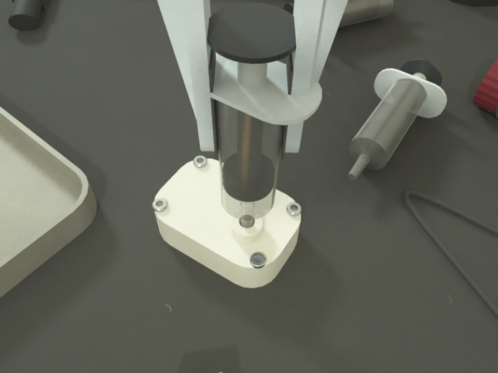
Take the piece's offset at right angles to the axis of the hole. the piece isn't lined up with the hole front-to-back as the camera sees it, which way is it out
forward, toward the camera
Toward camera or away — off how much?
1.4 mm toward the camera.
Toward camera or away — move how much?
1.4 mm away from the camera.
